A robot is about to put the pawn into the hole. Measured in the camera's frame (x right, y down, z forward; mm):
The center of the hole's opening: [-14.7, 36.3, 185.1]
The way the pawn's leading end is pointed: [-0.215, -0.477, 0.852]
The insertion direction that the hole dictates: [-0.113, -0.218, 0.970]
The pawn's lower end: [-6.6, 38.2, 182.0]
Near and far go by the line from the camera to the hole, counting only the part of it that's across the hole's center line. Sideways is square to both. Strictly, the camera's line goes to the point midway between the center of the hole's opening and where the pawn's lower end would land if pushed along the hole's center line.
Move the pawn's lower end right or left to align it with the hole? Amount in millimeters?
7 mm left
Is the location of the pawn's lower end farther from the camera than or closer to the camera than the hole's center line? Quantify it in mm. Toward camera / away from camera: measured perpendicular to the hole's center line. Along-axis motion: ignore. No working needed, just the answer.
2 mm farther
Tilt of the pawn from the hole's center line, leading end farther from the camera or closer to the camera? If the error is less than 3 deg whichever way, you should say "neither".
closer
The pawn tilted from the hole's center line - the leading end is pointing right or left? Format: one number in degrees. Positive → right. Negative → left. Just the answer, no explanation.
-4
